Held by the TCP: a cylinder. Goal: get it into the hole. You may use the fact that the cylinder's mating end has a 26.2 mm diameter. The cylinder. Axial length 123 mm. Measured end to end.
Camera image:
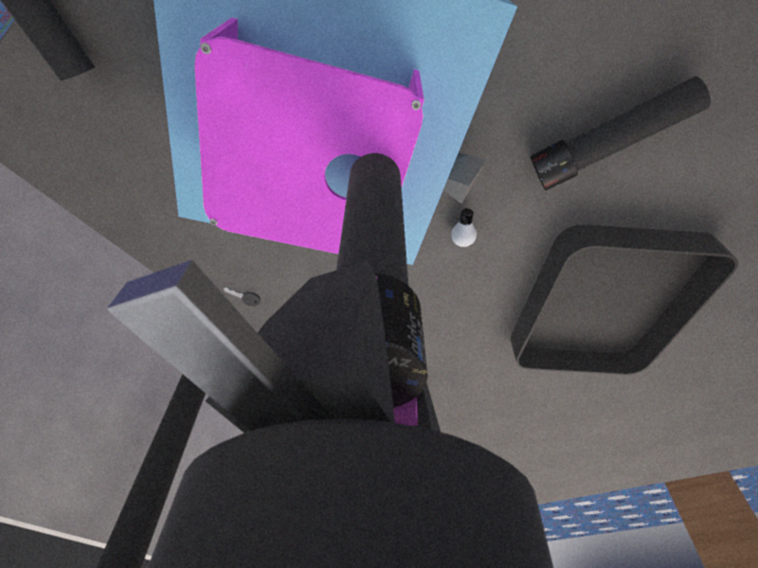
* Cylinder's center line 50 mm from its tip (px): [373, 233]
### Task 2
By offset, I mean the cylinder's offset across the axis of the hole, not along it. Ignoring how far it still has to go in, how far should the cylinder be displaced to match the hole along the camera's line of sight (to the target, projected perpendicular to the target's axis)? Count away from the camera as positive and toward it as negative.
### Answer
+3.5 mm
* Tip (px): [375, 177]
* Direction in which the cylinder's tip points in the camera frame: [0.01, -0.66, 0.75]
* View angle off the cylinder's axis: 26 degrees
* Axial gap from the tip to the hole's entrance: 2.4 mm
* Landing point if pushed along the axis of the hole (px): [375, 175]
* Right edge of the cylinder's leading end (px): [400, 180]
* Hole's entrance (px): [350, 178]
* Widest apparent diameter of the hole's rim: 52 px
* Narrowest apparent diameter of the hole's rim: 46 px
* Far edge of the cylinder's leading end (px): [372, 200]
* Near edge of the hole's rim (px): [352, 154]
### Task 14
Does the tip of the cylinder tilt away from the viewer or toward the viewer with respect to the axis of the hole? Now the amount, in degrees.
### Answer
Away, 2 degrees
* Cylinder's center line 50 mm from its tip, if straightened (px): [371, 236]
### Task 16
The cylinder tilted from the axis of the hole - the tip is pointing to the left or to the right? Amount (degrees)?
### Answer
Left, 1 degree
